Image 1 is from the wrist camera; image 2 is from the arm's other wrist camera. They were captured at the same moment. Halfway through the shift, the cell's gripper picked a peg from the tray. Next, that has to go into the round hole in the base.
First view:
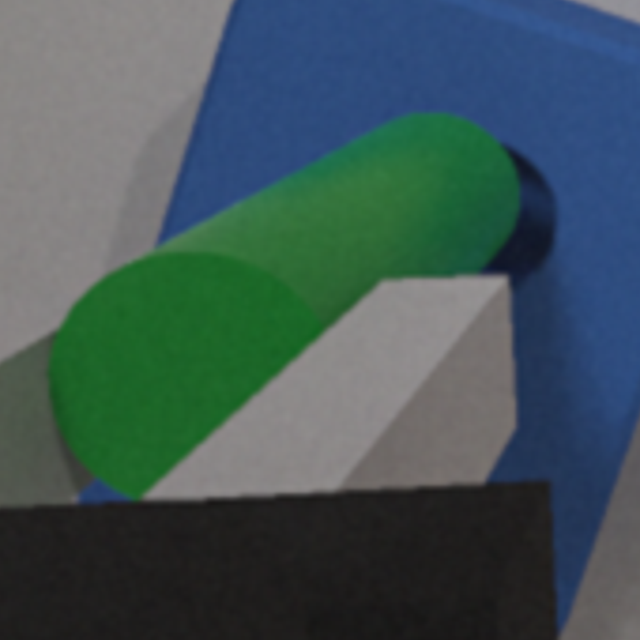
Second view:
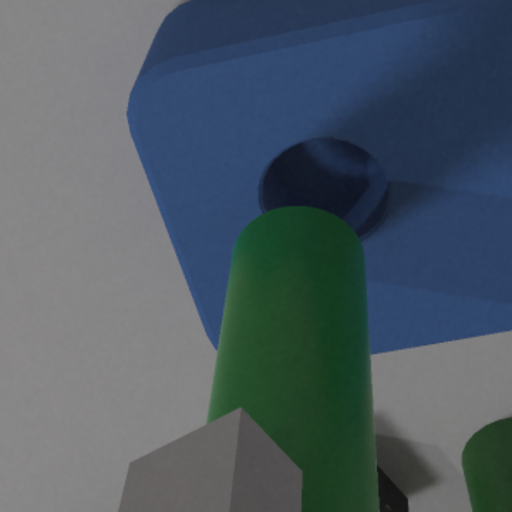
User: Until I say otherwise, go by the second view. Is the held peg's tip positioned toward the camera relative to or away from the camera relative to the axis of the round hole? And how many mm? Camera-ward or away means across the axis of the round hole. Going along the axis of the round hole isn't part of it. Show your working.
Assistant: The second view: leading end at (298, 261), round hole at (325, 195)
The first view: leading end at (432, 195), round hole at (472, 220)
Let g be the gap along the axis, d the offset away from the second view's camera, and s the offset to the right in the second view
s ≈ -3.5 mm
In the second view it looks 8.9 mm out along the axis: 0.55 g + 0.83 d + 0.02 s = 8.9
In the first view it looks -4.8 mm across the axis (down is positive): -0.98 d + 0.2 s = -4.8
Solving: g = 10.0 mm, d = 4.2 mm
Final answer: 4.2 mm away
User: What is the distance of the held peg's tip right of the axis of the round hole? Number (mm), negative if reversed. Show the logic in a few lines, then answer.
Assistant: Leading end at (298, 261), round hole at (325, 195)
Gap along the axis ≈ 9.9 mm
Pushed straight in, it lands at (300, 219)
Its miss has a component of 24.0 px left
Scale that way ≈ 6.89 px/mm
Offset = 24.0 / 6.89 = 3.5 mm
Final answer: -3.5
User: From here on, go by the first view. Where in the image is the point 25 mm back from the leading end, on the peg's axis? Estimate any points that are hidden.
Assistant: (352, 258)
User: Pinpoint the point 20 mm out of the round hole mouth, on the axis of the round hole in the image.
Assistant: (421, 268)
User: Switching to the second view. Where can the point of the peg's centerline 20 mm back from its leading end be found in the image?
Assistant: (293, 367)
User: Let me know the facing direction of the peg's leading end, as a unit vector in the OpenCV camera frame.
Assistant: [0.02, -0.44, 0.90]
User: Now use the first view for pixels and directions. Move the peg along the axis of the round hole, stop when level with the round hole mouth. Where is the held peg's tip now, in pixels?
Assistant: (457, 175)
